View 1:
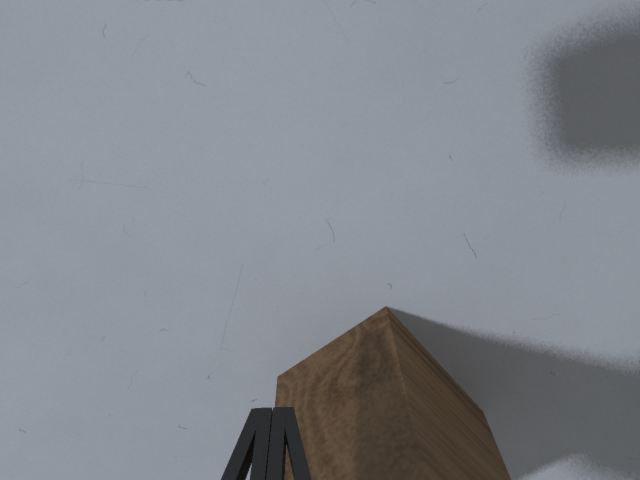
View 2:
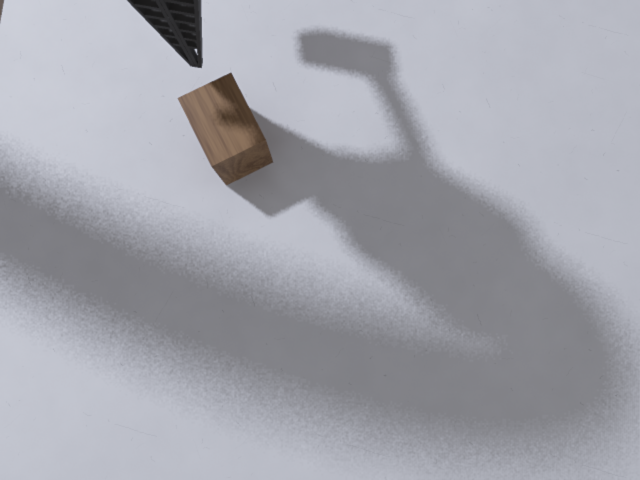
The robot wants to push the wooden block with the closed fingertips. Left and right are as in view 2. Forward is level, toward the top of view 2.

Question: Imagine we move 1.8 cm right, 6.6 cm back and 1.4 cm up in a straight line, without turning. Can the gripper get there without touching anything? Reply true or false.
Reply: false
